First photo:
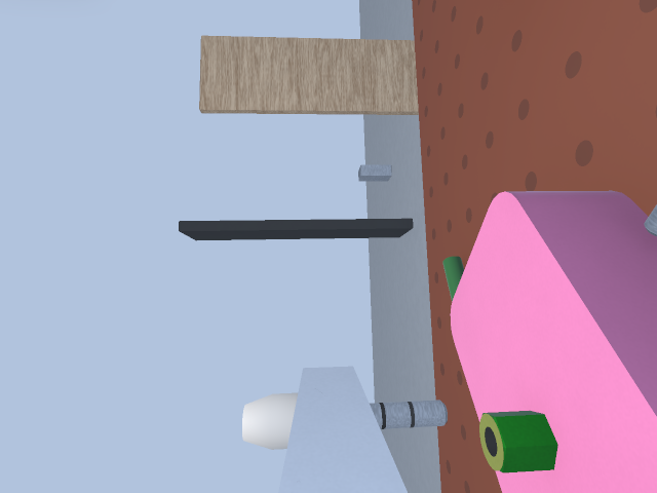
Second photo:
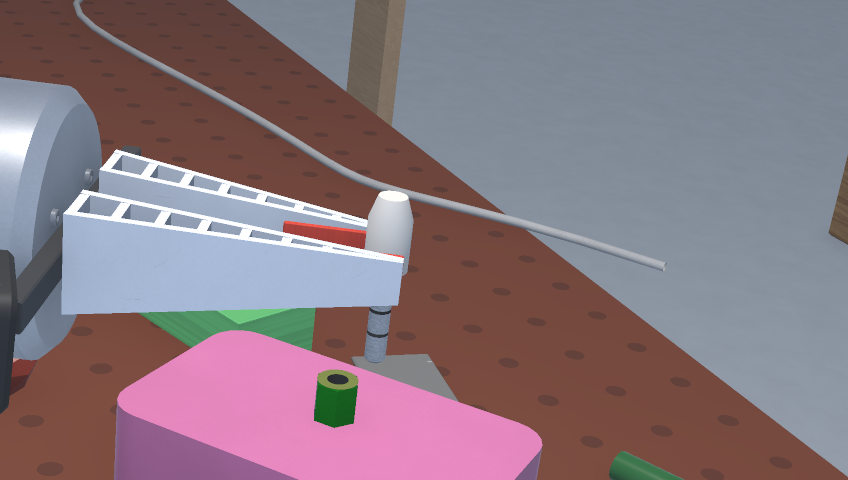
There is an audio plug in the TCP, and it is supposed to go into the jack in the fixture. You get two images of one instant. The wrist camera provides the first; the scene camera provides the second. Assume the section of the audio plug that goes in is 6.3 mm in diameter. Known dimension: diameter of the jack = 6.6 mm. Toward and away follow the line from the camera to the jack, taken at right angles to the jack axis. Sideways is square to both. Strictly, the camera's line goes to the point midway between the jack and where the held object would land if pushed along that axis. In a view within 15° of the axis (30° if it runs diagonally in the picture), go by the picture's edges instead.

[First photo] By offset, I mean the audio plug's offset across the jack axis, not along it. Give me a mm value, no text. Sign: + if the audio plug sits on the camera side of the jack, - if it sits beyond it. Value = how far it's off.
-7.3
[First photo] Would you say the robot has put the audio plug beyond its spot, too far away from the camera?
Yes
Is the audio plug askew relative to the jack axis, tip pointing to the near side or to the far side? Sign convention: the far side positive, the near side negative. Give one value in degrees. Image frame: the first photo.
0
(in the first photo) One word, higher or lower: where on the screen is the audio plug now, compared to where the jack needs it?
higher
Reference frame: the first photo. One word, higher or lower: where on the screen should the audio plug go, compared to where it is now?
lower
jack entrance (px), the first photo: x=490, y=441
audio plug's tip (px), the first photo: x=444, y=412
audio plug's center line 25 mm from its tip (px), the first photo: x=351, y=417
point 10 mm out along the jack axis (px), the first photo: x=450, y=443
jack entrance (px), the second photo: x=337, y=379
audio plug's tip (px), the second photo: x=374, y=359
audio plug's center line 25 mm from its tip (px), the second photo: x=383, y=283
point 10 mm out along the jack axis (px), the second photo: x=341, y=349
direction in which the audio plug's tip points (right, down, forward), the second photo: [-0.12, 0.92, 0.37]
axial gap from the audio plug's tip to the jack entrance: 8.0 mm
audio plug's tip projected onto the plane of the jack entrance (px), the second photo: x=371, y=383
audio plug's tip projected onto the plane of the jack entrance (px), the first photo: x=473, y=411
